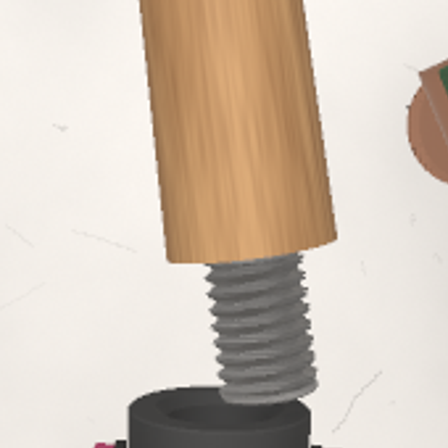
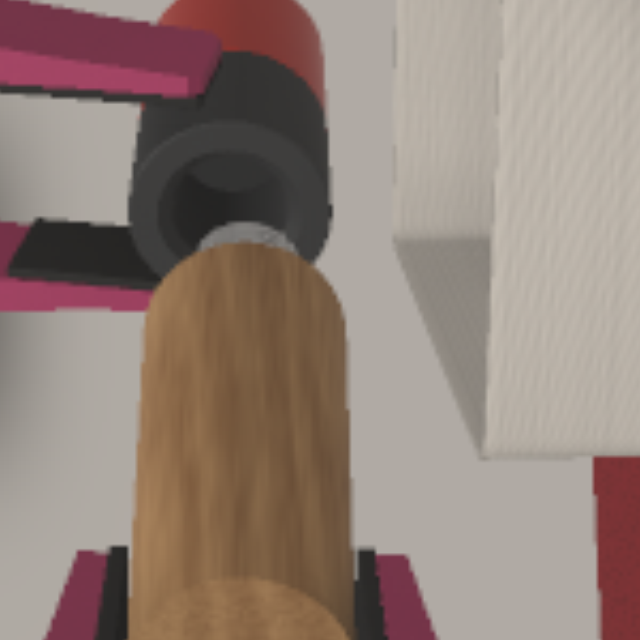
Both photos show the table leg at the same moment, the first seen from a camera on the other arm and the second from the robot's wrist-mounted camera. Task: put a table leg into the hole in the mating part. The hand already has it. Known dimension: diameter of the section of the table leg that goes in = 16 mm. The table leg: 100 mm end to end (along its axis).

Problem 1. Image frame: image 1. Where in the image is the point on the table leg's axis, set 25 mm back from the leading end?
(249, 234)

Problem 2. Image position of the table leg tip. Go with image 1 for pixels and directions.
(269, 392)

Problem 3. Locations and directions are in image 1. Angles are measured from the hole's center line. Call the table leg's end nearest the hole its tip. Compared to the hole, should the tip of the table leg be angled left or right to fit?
Left.

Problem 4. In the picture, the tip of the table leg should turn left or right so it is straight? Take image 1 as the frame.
left

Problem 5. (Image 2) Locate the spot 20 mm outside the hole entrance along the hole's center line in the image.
(226, 290)

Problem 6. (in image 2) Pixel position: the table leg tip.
(245, 271)

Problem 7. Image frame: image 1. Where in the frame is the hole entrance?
(219, 406)

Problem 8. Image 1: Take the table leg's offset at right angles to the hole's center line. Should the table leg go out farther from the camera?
No

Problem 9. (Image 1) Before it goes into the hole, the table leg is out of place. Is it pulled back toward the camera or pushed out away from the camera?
Pushed out

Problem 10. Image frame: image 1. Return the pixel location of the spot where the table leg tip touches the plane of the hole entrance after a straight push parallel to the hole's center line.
(269, 404)

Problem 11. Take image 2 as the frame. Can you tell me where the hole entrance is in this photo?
(229, 215)

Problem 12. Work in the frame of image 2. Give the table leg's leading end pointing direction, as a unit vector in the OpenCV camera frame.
[0.02, -0.45, 0.89]

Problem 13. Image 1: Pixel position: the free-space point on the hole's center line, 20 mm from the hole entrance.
(222, 279)

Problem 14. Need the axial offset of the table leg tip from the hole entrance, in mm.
1.9

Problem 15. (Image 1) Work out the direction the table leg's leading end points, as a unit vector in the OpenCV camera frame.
[0.13, 0.97, 0.18]

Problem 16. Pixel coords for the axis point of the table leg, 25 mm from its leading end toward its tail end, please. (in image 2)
(244, 344)

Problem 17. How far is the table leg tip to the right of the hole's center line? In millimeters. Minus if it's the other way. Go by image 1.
7.8

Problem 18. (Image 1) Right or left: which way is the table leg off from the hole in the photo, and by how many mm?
Right, 7.8 mm

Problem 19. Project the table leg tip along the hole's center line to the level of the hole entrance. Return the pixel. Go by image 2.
(245, 265)

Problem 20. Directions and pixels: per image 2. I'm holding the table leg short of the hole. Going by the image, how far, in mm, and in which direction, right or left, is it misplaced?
2.4 mm, right

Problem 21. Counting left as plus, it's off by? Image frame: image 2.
-2.4 mm
